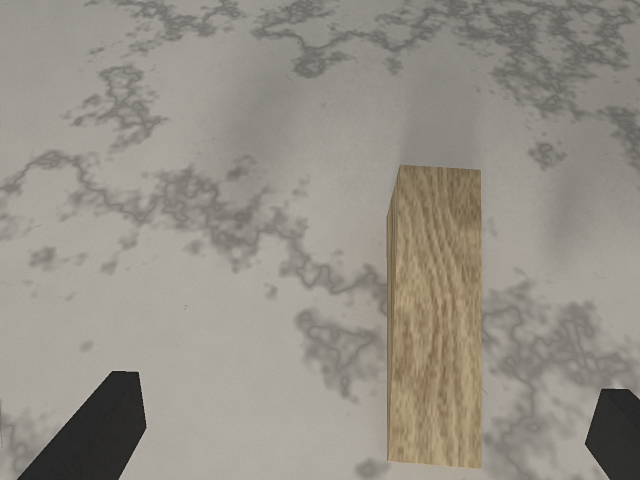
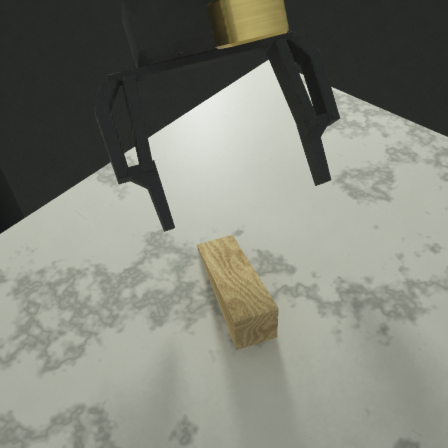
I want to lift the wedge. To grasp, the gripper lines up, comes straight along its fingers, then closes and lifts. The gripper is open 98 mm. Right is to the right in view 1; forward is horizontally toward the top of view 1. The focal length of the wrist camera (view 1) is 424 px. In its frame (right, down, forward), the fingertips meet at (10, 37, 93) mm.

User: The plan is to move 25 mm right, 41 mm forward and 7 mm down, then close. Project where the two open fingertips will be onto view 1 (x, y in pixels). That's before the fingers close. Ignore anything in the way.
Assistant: (269, 252) and (621, 263)

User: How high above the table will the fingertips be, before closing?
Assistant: 29 mm

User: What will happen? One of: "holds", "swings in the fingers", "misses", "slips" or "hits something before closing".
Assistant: misses
